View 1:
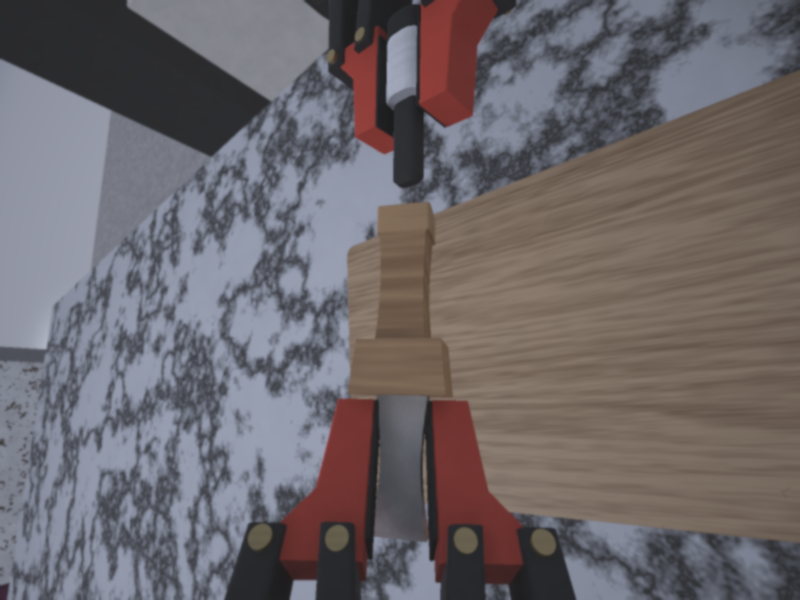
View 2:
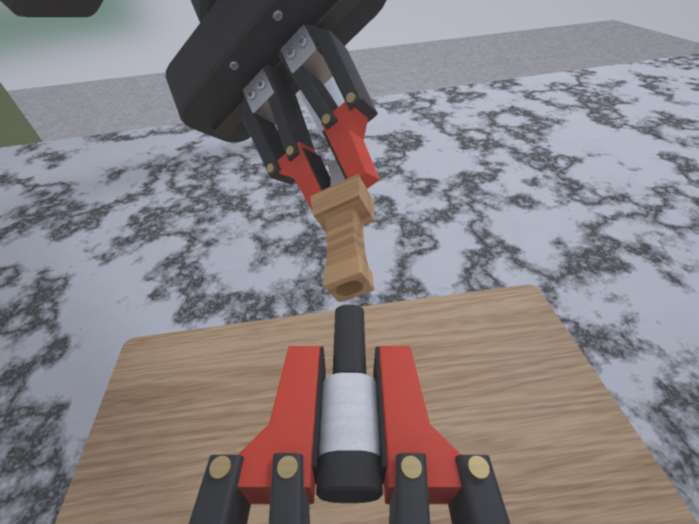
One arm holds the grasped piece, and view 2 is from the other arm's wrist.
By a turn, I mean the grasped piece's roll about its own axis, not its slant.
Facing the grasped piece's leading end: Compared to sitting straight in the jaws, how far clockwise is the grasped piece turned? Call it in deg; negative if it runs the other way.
13
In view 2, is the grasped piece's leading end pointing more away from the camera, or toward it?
toward
